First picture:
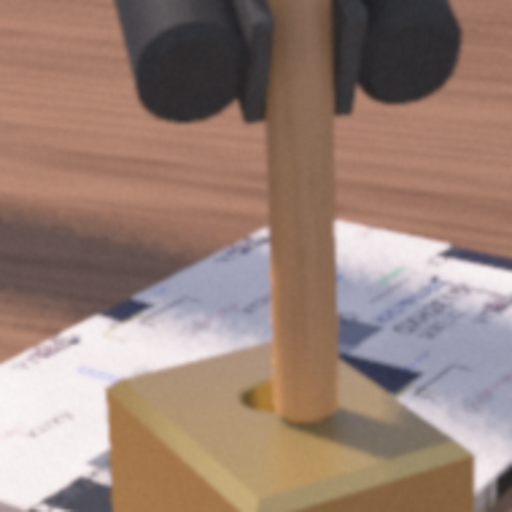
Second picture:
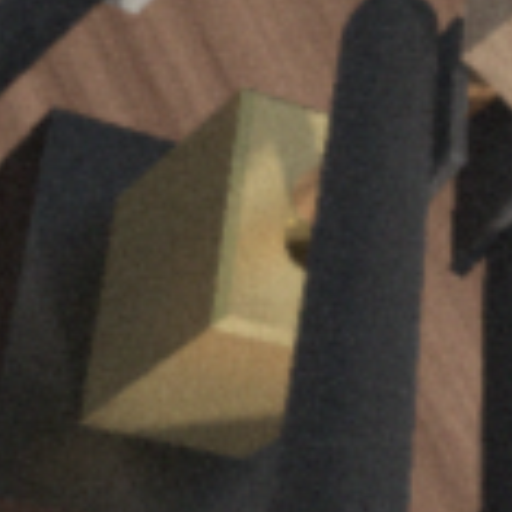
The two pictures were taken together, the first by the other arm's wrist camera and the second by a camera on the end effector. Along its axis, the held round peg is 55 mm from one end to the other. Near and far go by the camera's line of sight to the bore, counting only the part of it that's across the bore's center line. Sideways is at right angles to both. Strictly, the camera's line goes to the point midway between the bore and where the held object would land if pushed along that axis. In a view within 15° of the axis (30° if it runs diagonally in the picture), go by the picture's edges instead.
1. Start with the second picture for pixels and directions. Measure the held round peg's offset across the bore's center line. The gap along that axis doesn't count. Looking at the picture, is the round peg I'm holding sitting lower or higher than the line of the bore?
higher

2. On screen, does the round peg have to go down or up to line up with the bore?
Down

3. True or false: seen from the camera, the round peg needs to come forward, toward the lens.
True

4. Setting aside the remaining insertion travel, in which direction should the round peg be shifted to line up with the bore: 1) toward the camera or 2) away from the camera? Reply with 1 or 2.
1

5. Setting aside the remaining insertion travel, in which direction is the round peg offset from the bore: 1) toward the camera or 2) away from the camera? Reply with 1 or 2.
2
